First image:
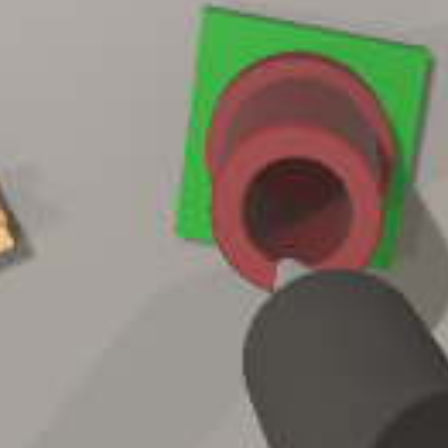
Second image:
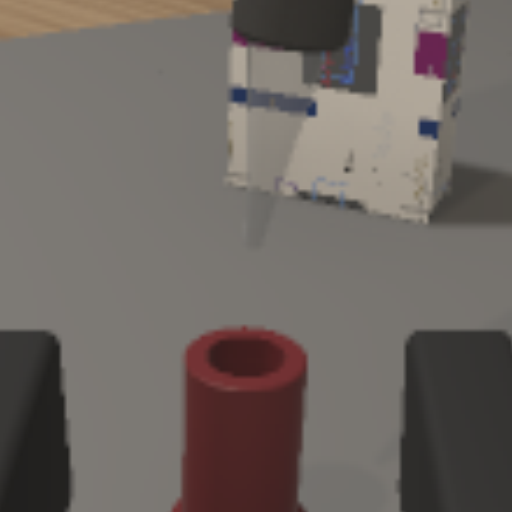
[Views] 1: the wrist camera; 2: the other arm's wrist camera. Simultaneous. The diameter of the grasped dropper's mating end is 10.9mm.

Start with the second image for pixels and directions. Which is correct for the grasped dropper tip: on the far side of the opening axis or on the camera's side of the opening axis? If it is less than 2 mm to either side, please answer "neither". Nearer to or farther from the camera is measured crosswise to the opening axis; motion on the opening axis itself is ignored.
neither

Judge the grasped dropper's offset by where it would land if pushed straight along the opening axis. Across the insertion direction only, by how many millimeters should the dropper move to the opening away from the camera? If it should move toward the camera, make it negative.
+1.5 mm

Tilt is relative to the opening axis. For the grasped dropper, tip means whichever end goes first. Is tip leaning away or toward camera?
toward

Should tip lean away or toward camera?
away

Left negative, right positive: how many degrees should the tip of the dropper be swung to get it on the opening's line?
6°

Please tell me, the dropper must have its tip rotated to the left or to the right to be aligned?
To the right.
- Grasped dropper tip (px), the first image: [288, 269]
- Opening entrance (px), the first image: [297, 212]
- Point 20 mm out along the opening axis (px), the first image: [295, 258]
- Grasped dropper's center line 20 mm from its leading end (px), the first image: [317, 325]
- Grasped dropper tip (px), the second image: [253, 246]
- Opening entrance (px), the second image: [246, 356]
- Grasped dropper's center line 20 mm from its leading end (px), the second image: [275, 109]
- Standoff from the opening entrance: 18.7 mm
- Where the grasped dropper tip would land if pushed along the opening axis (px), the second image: [248, 361]
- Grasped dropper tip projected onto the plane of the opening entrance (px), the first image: [290, 225]
